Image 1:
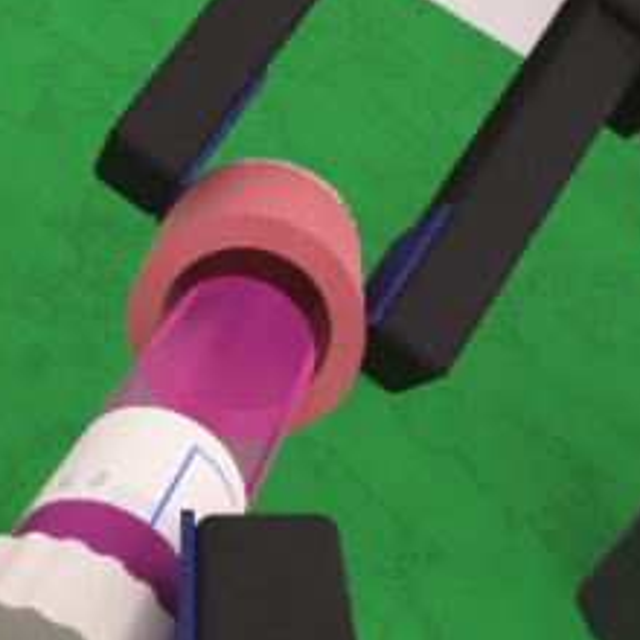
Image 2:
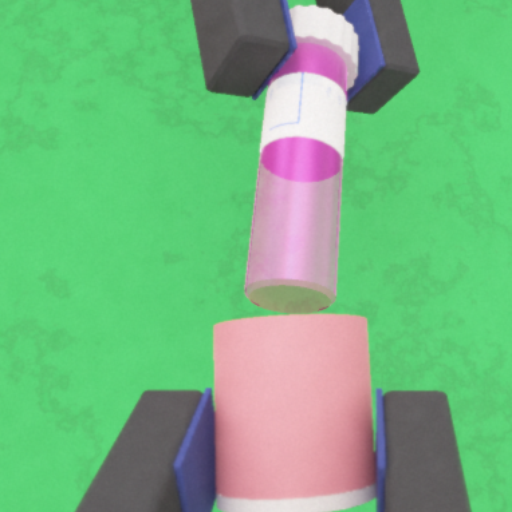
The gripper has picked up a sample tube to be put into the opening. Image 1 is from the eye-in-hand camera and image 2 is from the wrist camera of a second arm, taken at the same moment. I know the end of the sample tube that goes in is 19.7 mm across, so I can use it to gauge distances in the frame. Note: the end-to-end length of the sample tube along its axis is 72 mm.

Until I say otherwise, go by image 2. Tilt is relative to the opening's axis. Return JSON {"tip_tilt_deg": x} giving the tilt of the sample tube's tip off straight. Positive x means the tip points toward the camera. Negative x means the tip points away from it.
{"tip_tilt_deg": 12}
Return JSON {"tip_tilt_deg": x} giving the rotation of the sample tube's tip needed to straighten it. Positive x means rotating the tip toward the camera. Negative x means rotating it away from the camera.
{"tip_tilt_deg": -12}
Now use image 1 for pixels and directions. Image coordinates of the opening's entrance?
(244, 329)
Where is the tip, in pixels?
(243, 341)
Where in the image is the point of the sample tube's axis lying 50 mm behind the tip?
(110, 567)
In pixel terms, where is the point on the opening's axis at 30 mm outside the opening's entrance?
(227, 417)
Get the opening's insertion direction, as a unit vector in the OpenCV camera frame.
[0.15, -0.24, 0.96]
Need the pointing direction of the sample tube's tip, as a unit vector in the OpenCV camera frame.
[0.34, -0.36, 0.87]
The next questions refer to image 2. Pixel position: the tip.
(289, 300)
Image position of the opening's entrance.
(291, 323)
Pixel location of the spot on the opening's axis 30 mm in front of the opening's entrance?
(286, 189)
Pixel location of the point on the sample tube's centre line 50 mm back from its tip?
(305, 110)
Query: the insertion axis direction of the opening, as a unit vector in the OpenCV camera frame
[0.06, 0.98, -0.18]
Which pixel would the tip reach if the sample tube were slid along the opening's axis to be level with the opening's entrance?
(290, 323)
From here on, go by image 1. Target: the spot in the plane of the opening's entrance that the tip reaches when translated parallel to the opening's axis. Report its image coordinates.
(245, 328)
